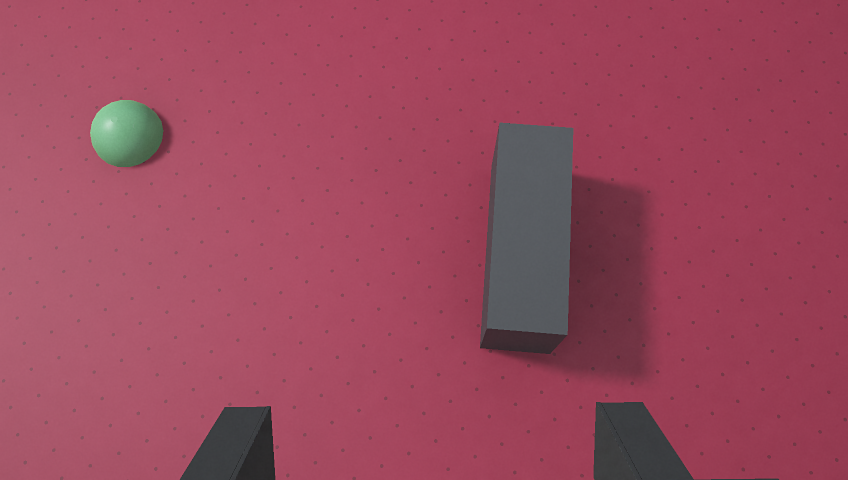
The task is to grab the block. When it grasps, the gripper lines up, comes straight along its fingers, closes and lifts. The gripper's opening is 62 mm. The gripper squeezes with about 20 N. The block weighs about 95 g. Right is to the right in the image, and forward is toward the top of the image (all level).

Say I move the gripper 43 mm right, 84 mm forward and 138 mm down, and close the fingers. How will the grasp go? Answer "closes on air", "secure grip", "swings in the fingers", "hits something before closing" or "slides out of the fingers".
secure grip
